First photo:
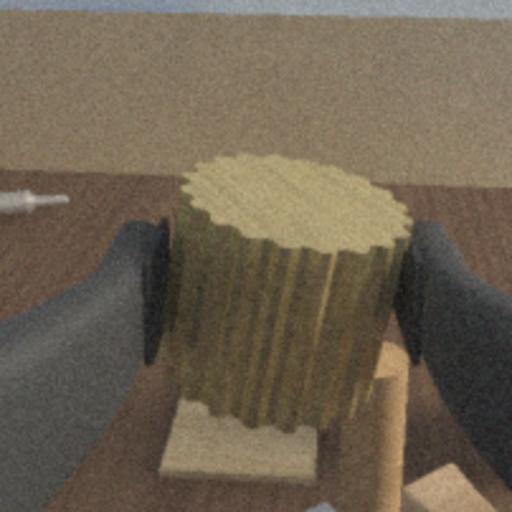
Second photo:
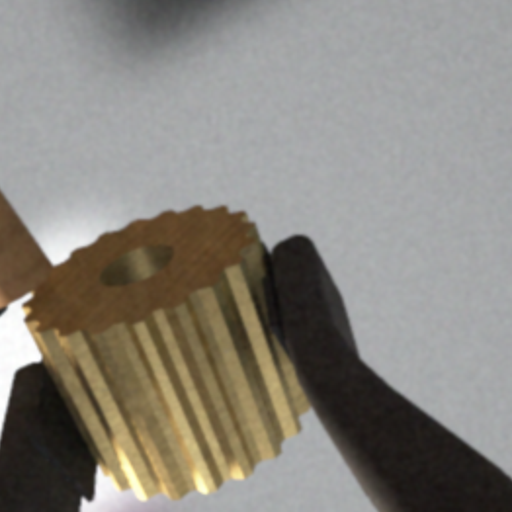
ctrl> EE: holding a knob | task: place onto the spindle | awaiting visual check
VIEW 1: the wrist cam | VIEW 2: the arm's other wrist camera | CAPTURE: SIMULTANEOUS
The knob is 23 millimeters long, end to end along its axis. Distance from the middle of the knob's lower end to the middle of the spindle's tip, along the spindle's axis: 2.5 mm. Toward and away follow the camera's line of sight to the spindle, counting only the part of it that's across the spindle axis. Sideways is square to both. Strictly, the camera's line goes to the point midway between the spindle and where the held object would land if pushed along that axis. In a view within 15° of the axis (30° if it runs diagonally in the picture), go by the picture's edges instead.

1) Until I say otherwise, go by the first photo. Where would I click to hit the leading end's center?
(265, 360)
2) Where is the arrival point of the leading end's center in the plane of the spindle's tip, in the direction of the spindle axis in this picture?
(265, 377)
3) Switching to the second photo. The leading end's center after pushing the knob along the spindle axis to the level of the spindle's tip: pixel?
(124, 246)
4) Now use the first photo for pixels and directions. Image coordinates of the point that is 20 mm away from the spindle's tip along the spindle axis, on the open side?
(382, 220)
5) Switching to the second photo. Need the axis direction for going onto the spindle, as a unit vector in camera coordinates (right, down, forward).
[-0.48, -0.74, -0.48]
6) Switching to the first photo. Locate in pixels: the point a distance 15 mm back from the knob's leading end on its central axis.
(285, 255)
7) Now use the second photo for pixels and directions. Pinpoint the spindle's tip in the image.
(23, 284)
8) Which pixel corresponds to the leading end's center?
(136, 265)
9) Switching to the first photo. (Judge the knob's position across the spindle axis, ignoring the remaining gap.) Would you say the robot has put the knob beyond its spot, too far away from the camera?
No
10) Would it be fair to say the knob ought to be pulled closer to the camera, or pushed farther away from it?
pushed
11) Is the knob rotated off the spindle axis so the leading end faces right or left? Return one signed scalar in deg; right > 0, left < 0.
-9.8
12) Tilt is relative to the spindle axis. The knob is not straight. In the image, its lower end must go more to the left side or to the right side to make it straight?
right
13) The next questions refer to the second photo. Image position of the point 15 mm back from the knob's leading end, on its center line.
(181, 372)
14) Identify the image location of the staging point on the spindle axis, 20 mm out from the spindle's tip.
(112, 405)
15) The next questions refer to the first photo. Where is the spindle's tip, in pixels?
(376, 358)
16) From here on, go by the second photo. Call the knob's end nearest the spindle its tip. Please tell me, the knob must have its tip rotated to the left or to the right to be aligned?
To the left.
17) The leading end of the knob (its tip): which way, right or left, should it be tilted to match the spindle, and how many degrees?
Left, 9.2°
